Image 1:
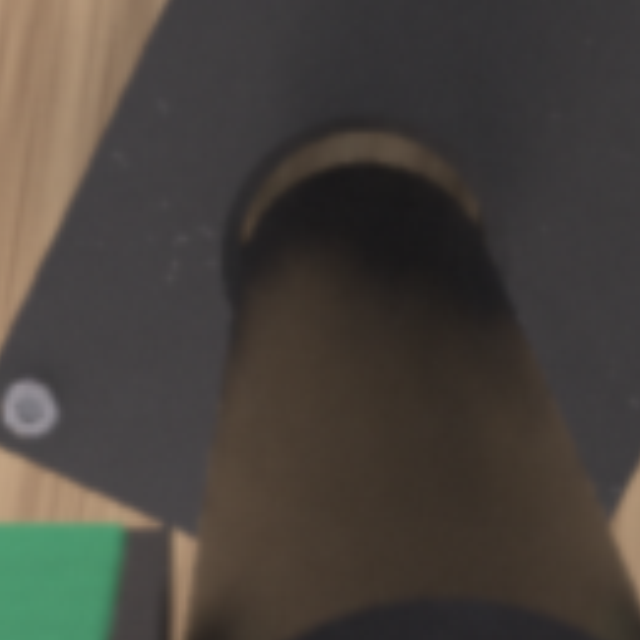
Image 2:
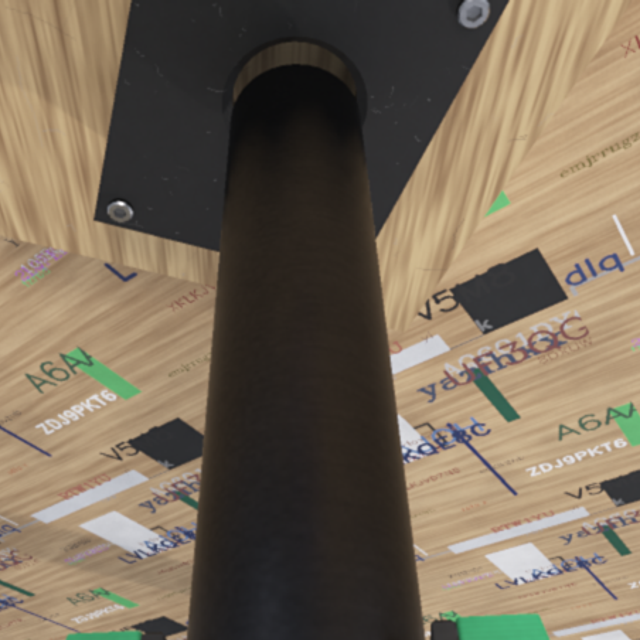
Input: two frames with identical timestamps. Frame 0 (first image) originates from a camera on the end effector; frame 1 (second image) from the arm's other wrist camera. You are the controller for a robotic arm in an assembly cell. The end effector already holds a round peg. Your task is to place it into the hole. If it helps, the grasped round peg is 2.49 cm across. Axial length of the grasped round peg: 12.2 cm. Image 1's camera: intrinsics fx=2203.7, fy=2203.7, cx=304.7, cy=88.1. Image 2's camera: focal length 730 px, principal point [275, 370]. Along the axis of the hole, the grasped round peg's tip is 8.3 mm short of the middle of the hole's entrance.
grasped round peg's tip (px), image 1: [365, 287]
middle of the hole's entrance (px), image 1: [365, 258]
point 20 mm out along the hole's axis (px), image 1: [370, 300]
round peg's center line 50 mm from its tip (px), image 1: [383, 425]
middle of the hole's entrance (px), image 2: [294, 108]
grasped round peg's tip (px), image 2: [295, 126]
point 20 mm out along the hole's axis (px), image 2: [295, 167]
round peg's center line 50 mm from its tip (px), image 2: [299, 313]
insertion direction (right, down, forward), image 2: [0.01, -0.77, 0.64]
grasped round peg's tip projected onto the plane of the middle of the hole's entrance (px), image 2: [295, 103]
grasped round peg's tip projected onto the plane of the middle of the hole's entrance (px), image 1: [362, 270]
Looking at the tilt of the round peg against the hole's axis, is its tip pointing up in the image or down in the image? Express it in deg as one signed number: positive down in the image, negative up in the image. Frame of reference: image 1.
0
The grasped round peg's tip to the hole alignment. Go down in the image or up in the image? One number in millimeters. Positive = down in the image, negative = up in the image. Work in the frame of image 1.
-1
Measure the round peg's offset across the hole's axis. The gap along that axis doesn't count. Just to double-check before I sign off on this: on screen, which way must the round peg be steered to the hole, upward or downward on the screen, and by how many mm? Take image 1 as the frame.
Upward, 1 mm
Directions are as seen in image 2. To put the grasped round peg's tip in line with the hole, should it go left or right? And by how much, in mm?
0 mm
